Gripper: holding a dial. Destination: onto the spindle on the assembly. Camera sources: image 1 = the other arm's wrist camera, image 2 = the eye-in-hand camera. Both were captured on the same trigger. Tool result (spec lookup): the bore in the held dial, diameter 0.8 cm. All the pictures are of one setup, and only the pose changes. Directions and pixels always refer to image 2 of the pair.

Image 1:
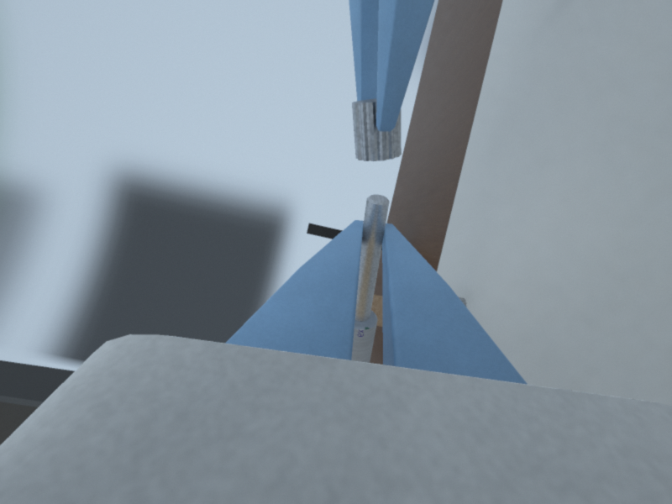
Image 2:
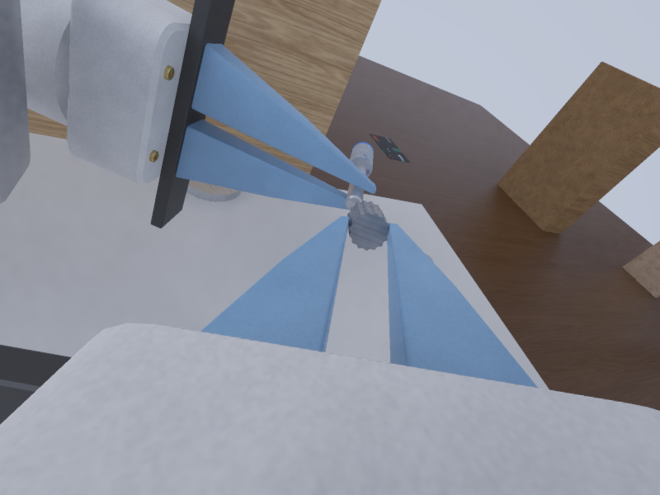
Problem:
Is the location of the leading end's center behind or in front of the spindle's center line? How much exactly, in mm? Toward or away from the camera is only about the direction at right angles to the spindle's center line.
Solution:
0.2 mm behind

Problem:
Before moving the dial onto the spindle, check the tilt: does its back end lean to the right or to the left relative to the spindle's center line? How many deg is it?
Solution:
7° right

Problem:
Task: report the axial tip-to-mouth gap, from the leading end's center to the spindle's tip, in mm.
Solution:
12.5

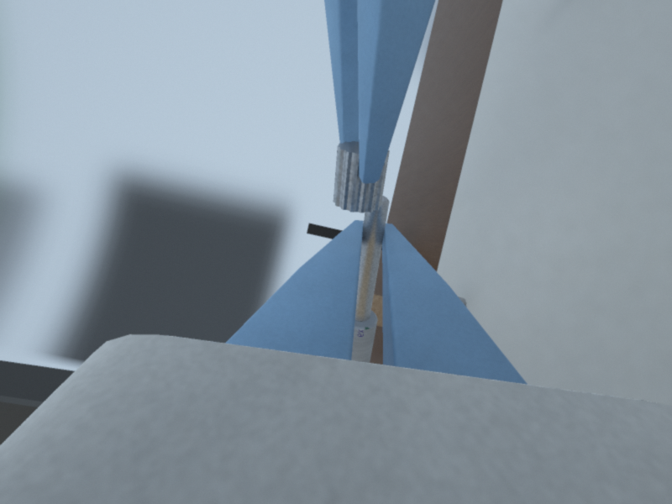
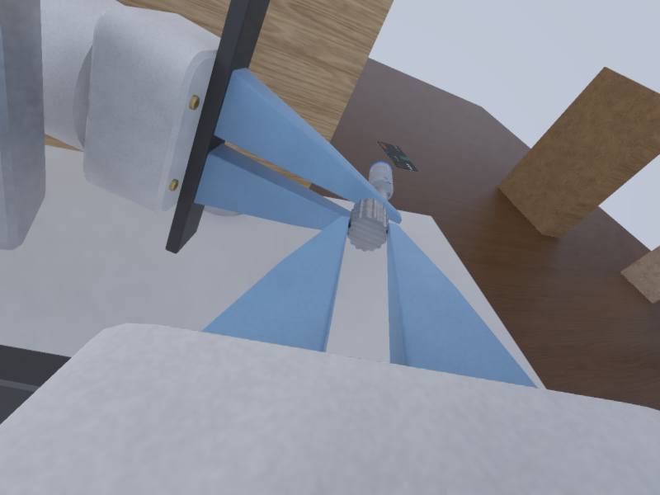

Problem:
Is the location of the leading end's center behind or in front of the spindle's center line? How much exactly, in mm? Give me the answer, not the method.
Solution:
10.5 mm in front

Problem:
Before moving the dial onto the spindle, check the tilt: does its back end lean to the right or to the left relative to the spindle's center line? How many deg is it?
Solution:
0°

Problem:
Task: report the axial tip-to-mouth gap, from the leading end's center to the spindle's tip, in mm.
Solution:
1.3

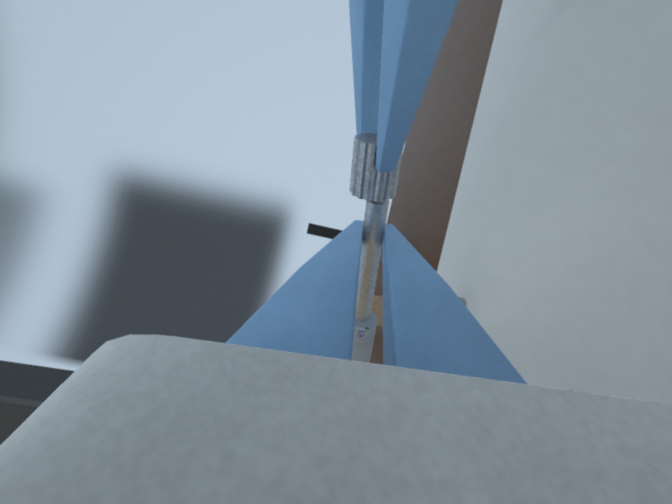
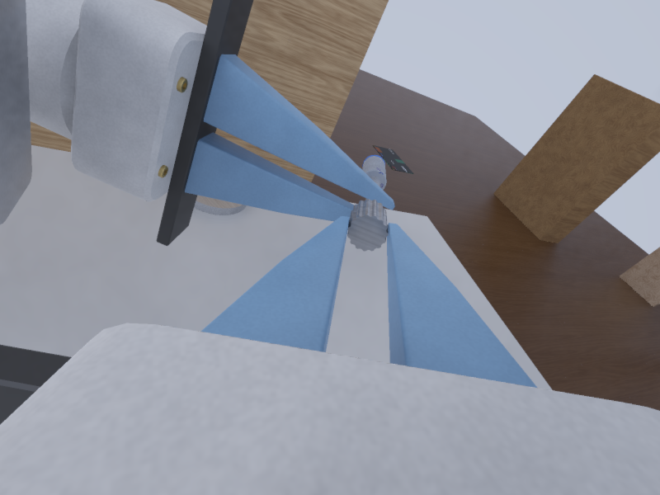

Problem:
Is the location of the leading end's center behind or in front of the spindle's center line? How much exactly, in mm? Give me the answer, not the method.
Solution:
3.6 mm in front

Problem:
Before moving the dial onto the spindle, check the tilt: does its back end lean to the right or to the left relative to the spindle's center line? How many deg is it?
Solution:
0°

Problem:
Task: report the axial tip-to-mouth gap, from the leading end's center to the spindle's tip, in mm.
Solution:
2.9

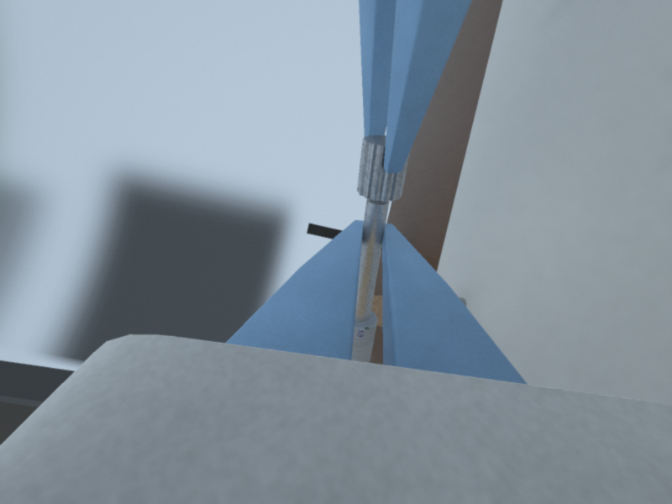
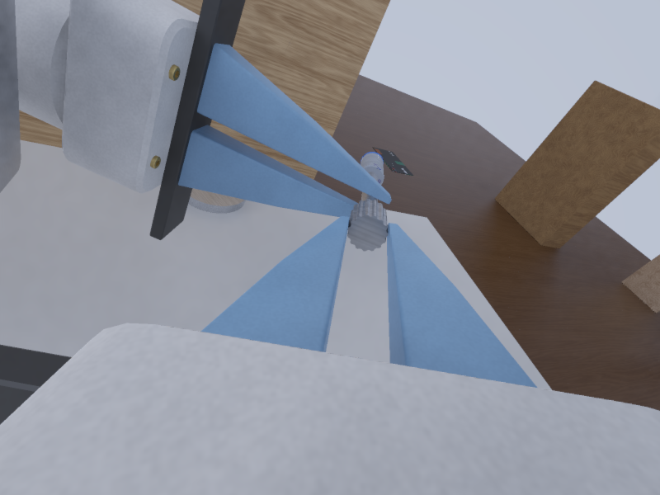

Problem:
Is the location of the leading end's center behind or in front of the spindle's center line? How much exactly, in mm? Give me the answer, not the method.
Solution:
0.0 mm

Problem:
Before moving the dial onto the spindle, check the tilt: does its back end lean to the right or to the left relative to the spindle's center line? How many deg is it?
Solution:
0°

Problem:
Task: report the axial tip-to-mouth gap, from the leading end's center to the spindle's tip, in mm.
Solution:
1.8
